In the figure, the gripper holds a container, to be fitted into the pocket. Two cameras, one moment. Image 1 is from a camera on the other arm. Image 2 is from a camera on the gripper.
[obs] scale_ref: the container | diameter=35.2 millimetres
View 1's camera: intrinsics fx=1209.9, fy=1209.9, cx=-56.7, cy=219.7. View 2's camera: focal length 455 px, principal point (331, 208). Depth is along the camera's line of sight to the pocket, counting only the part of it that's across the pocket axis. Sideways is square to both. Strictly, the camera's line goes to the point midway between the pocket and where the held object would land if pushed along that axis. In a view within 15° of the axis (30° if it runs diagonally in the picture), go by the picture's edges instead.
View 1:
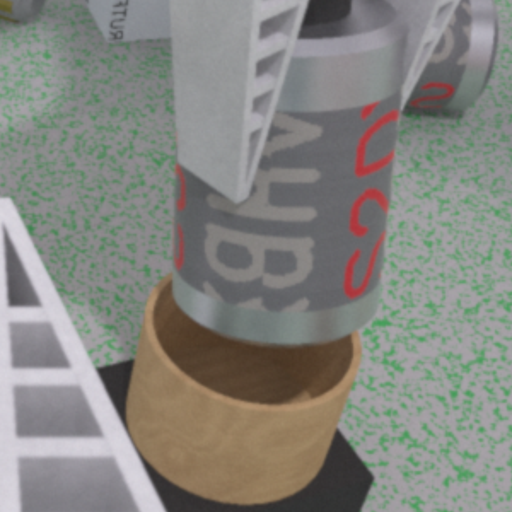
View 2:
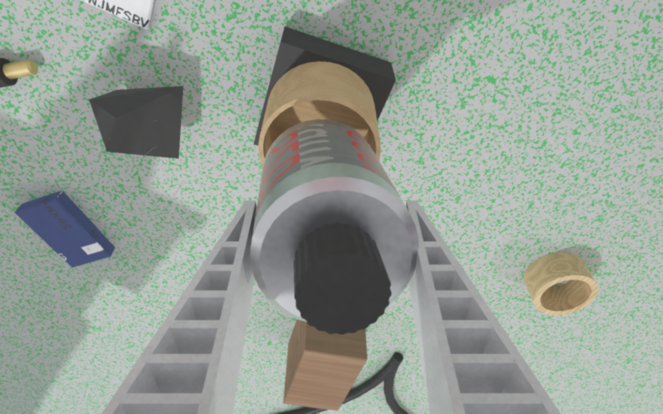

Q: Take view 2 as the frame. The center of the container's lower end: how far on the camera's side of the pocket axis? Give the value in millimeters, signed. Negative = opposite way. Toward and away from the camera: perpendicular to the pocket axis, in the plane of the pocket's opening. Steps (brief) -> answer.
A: View 2: leading end at (320, 174), pocket at (319, 152)
View 1: leading end at (272, 301), pocket at (251, 329)
Let g be the gap along the axis, d the offset away from view 2's camera, and s the offset to the right in view 2
s ≈ 0.3 mm
In view 2 it looks 6.7 mm out along the axis: 0.53 g + 0.85 d = 6.7
In view 1 it looks 5.7 mm out along the axis: 0.73 g - 0.37 d + 0.57 s = 5.7
Solving: g = 8.8 mm, d = 2.4 mm
=> -2.4
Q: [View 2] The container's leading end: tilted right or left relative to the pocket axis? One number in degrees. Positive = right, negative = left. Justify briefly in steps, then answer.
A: Leading end at (320, 174)
50 mm back along its center line: (335, 254)
If it were straight, that would be at (315, 302)
The difference has a component of 17.4 px right
At about 4.62 px/mm, that's 17.4 / 4.62 = 3.8 mm
Its back end leans asin(3.8 / 50) = 4° that way, so its leading end points left
=> -4
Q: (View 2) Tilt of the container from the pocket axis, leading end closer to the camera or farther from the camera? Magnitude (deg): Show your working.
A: Leading end at (320, 174)
50 mm back along its center line: (335, 254)
If it were straight, that would be at (315, 302)
The difference has a component of 41.5 px closer to the camera
At about 3.12 px/mm, that's 41.5 / 3.12 = 13.3 mm
Its back end leans asin(13.3 / 50) = 15° that way, so its leading end points farther from the camera
=> 15 degrees farther
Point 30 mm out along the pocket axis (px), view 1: (288, 203)
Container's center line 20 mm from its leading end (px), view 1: (279, 198)
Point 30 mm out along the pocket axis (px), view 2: (317, 212)
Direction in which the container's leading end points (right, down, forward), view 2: [-0.09, -0.41, 0.91]
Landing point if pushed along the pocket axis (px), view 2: (320, 158)
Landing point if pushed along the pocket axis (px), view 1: (262, 336)
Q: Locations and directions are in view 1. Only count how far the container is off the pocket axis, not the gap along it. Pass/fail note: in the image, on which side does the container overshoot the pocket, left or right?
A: Right
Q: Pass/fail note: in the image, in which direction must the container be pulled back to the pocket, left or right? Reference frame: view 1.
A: Left
